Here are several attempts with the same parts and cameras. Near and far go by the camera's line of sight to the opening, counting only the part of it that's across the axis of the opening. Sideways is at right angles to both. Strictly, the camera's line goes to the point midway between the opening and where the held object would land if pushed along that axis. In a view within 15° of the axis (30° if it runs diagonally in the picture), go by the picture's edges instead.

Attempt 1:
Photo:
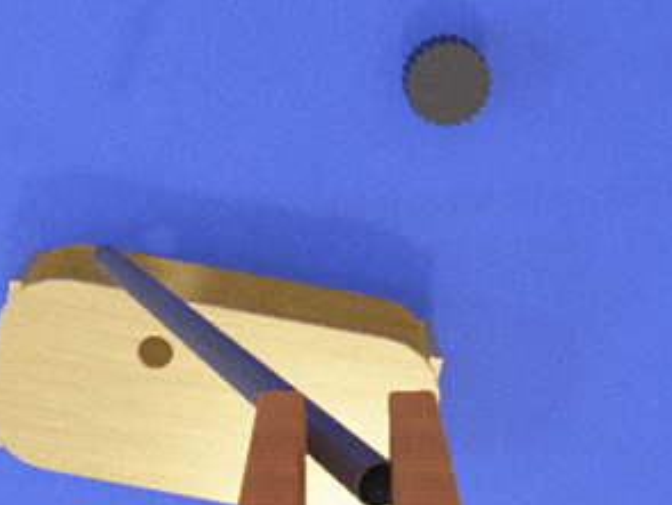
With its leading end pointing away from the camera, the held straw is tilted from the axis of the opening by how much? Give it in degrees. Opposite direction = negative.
+15.2
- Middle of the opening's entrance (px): [155, 352]
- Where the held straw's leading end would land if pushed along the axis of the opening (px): [114, 238]
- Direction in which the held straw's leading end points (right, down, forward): [-0.28, -0.21, 0.94]

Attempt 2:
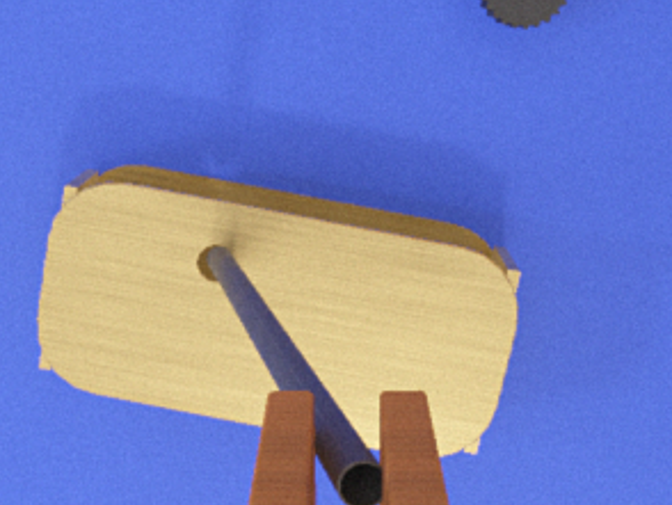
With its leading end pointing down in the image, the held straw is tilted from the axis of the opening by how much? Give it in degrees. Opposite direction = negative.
+3.0
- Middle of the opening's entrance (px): [216, 263]
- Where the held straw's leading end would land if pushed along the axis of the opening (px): [219, 257]
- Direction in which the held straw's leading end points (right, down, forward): [-0.10, -0.20, 0.97]

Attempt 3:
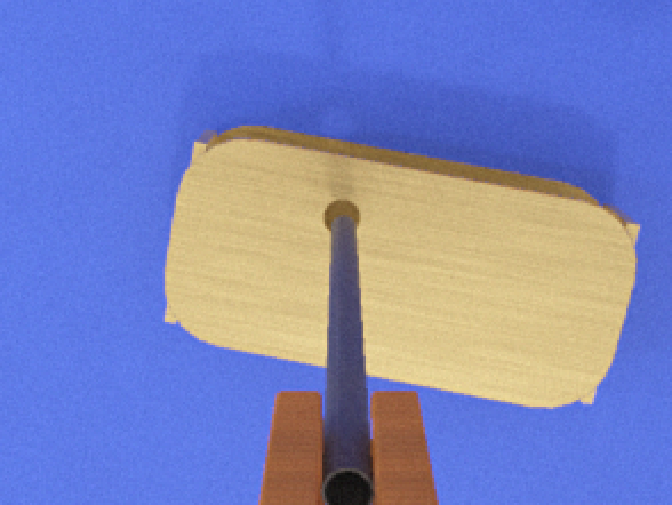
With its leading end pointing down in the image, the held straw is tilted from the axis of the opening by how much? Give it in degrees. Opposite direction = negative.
+0.1
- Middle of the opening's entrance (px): [341, 217]
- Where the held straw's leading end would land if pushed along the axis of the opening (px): [343, 218]
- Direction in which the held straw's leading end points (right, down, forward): [0.09, -0.25, 0.96]

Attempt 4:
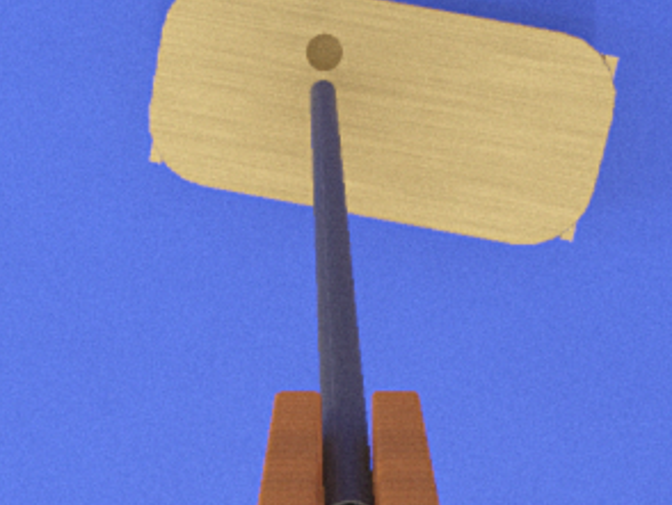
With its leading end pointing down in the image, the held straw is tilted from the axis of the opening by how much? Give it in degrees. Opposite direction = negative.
-13.2
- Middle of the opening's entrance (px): [324, 52]
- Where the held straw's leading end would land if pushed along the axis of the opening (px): [324, 84]
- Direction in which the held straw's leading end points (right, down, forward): [0.05, -0.46, 0.89]

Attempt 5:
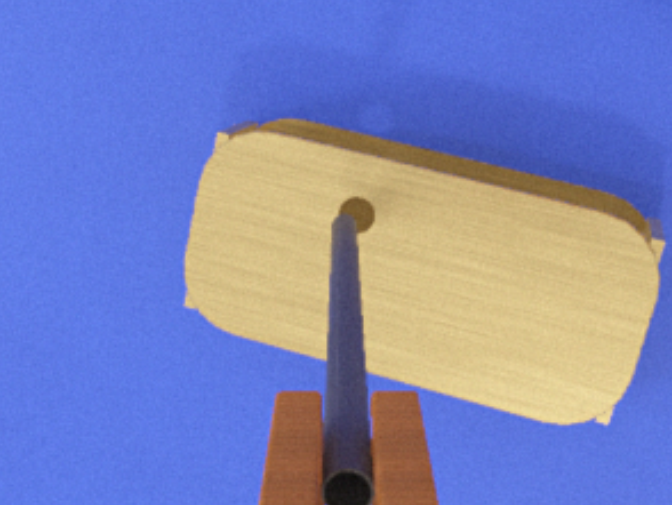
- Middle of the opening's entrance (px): [356, 215]
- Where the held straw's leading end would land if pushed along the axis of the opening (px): [353, 217]
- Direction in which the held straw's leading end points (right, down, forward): [0.09, -0.26, 0.96]

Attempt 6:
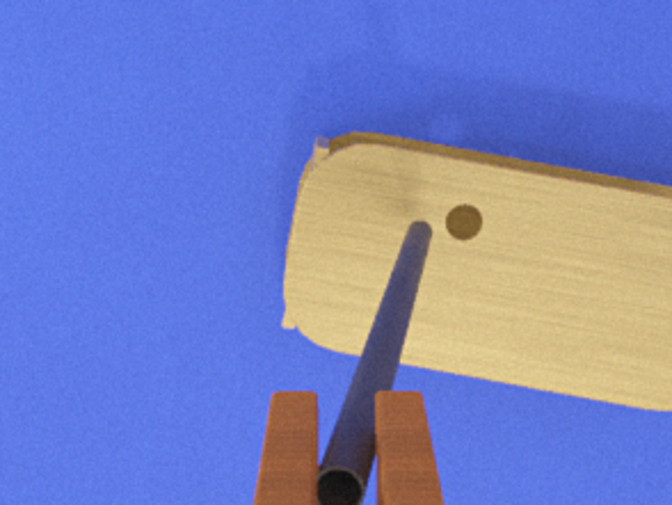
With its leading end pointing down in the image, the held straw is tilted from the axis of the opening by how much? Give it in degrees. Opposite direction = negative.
-0.4
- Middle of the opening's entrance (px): [464, 222]
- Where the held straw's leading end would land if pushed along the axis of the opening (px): [414, 221]
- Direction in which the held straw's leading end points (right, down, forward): [0.21, -0.24, 0.95]

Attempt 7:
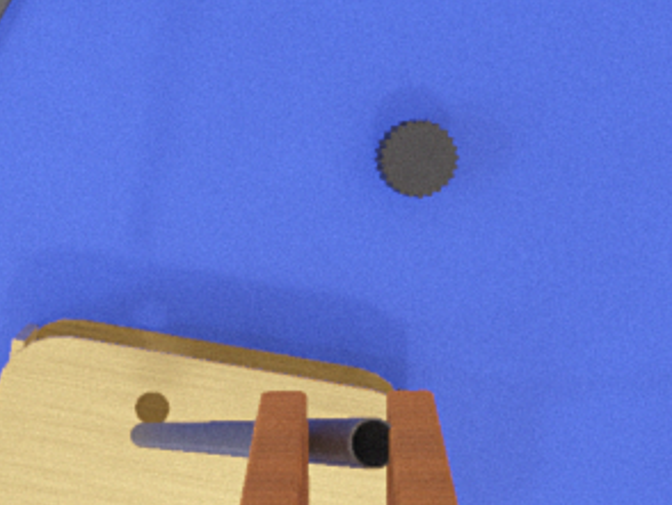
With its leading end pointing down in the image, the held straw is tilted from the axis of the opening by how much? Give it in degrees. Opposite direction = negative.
+13.3
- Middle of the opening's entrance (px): [152, 408]
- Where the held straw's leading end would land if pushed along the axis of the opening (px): [148, 406]
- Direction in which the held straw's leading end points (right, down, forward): [-0.22, 0.08, 0.97]
